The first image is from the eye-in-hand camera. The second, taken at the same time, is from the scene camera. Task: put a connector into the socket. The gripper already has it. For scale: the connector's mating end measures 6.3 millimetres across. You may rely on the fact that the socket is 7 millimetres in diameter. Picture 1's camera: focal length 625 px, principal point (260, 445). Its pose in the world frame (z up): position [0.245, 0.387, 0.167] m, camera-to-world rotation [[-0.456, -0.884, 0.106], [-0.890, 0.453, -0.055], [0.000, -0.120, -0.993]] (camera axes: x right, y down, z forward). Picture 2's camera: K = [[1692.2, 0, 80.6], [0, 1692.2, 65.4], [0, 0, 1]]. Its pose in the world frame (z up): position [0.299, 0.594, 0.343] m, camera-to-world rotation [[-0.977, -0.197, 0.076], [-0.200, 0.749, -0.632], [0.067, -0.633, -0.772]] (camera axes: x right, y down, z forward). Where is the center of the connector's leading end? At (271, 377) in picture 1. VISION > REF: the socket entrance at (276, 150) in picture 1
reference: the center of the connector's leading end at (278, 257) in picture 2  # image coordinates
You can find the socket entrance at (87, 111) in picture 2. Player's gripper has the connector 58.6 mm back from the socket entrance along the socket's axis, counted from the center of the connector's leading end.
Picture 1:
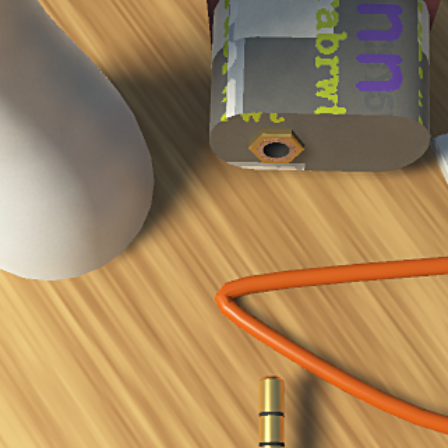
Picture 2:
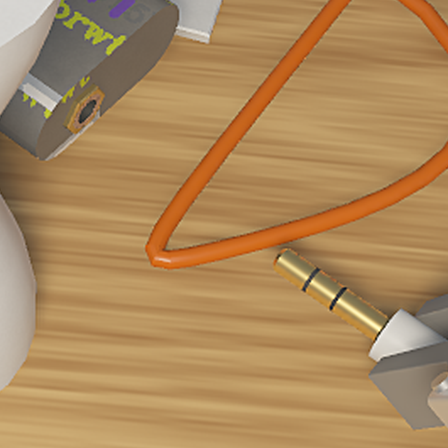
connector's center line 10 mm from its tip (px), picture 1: (271, 417)
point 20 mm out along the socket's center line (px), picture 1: (274, 224)
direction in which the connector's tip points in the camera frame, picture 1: [0.00, -1.00, 0.09]
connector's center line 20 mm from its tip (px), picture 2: (349, 306)
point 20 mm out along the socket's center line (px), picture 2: (150, 156)
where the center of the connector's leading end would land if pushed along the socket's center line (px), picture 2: (86, 120)
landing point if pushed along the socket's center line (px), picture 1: (276, 159)
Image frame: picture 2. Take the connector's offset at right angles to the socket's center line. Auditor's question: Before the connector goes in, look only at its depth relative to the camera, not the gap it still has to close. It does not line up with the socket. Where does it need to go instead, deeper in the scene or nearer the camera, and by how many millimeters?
Nearer the camera, 3.4 mm
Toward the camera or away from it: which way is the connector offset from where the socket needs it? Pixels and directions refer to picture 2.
Away
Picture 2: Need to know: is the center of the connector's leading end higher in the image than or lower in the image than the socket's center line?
lower
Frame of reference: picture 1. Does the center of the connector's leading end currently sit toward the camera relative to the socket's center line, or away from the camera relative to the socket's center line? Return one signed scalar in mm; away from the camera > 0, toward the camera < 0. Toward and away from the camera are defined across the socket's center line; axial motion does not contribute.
4.0
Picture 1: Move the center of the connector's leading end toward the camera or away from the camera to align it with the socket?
toward
